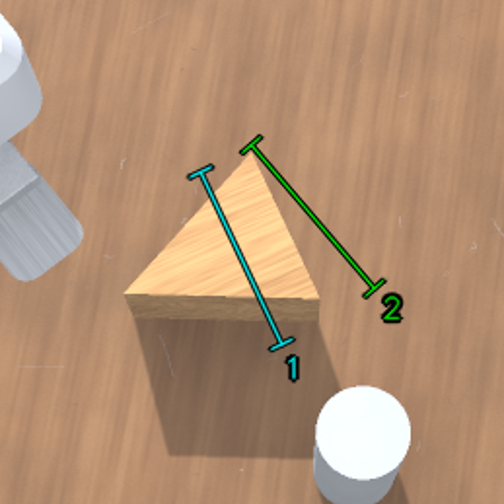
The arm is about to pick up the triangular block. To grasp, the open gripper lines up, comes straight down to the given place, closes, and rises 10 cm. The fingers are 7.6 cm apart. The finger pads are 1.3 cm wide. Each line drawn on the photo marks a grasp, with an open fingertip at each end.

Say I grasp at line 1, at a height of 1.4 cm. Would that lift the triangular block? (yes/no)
yes
